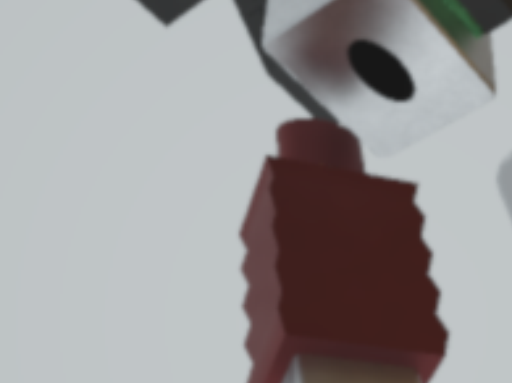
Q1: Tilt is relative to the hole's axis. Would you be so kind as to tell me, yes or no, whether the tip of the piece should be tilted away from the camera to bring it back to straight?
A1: No
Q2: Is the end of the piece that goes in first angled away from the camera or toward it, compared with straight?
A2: away
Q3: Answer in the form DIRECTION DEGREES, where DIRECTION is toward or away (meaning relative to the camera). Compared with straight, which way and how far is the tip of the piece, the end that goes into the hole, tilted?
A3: away 3
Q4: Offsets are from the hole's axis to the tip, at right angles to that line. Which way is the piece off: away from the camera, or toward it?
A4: away
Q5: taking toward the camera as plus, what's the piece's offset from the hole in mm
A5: -5 mm
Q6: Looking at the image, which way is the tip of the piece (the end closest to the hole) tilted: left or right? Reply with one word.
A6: left
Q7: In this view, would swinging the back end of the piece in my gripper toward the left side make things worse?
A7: No
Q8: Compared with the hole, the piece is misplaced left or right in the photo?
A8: Left
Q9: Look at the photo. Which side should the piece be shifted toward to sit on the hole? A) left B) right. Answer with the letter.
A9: B
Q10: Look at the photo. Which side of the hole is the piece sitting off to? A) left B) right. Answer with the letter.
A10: A
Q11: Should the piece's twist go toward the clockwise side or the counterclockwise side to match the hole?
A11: clockwise
